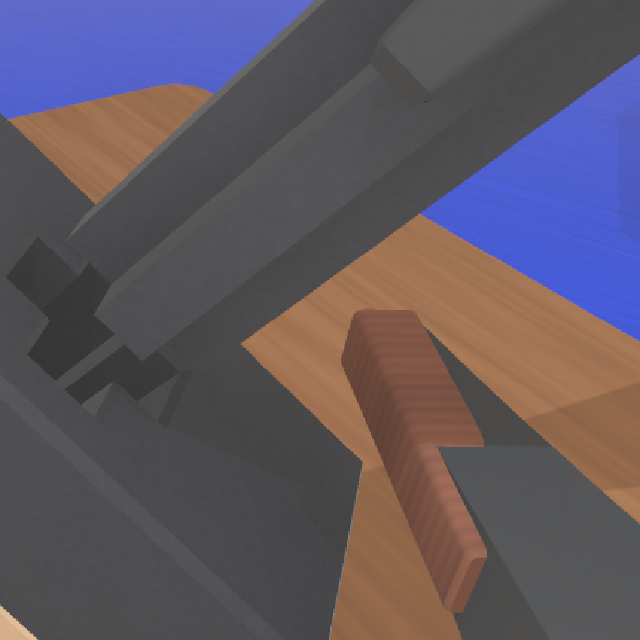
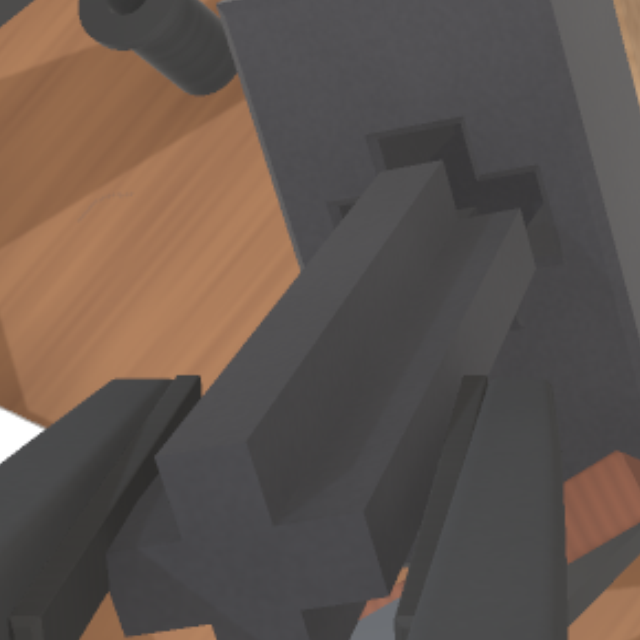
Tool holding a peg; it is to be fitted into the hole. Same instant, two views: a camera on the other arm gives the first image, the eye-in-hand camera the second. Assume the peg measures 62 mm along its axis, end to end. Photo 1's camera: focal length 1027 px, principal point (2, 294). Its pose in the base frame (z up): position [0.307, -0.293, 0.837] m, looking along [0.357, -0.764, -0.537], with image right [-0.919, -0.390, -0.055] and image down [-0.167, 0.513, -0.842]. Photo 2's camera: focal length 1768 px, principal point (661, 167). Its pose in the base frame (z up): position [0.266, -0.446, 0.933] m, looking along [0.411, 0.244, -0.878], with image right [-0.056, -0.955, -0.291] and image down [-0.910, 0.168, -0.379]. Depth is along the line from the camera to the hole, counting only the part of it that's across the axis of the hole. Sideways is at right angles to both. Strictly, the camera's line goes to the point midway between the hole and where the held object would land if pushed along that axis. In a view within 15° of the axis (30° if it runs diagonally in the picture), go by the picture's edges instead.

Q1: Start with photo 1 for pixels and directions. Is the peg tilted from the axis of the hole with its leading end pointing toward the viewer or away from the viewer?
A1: toward

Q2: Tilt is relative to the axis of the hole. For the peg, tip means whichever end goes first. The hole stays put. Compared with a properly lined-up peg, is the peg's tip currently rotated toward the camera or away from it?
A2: The tip is rotated 5° toward the camera.

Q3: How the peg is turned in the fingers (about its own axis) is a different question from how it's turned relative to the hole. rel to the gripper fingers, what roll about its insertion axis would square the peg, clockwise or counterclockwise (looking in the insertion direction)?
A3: clockwise

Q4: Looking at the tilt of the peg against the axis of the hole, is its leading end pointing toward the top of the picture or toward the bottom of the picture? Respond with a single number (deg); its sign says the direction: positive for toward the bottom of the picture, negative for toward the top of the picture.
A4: 1

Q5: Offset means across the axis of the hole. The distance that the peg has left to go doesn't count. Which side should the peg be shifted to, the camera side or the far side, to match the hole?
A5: The camera side, 0.9 mm.

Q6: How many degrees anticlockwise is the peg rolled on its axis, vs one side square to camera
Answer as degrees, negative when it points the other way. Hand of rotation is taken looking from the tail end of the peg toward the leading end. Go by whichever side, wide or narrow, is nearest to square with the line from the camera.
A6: 11
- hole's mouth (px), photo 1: (101, 322)
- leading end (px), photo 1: (141, 292)
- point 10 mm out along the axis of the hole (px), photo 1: (163, 273)
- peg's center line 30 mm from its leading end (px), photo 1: (375, 99)
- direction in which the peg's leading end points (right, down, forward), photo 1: [-0.60, 0.56, 0.57]
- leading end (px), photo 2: (436, 255)
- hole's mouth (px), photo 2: (444, 232)
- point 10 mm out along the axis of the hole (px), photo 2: (415, 268)
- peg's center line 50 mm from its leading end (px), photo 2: (291, 494)
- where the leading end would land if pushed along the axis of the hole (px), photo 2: (453, 234)
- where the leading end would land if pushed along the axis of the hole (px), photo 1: (105, 320)
